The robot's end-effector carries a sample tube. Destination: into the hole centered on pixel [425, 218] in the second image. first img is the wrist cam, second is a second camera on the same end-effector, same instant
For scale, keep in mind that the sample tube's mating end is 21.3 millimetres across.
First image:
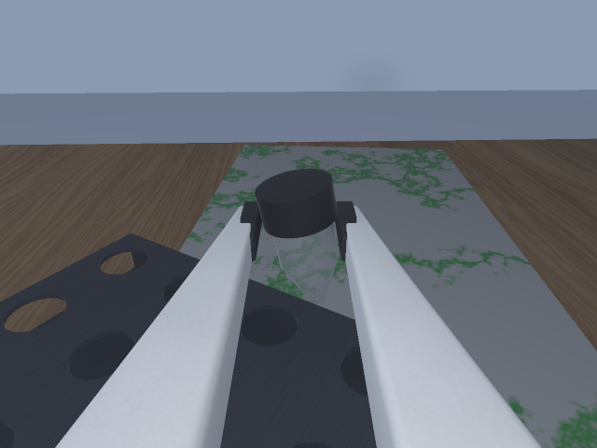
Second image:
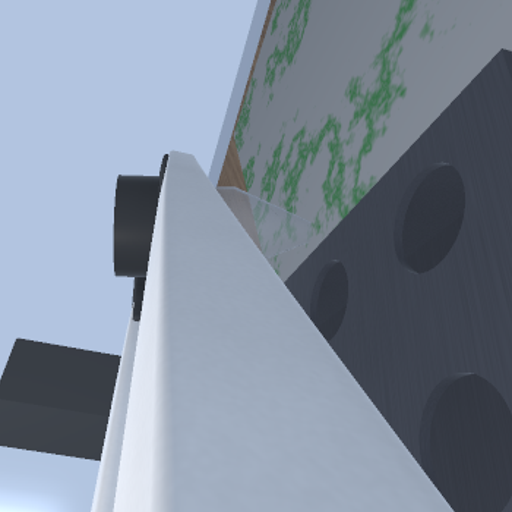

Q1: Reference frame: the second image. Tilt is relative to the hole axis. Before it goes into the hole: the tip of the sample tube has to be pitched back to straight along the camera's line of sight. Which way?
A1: Away from the lens
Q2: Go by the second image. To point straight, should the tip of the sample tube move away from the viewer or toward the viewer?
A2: away
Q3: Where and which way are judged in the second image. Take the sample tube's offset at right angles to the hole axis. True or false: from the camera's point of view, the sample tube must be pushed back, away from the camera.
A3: False
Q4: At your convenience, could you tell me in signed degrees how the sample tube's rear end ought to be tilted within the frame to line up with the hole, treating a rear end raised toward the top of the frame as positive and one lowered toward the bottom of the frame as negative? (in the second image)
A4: +10°
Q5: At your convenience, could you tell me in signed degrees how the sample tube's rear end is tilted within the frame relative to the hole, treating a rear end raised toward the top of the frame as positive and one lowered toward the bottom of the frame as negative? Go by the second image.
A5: -10°
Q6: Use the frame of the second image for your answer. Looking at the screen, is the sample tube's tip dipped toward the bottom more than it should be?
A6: No
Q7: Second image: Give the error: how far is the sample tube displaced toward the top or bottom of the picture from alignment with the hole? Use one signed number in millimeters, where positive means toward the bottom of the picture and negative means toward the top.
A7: +8.5 mm
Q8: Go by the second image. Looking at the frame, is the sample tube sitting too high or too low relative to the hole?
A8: Too low
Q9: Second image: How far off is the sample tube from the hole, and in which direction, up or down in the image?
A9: 8.5 mm down
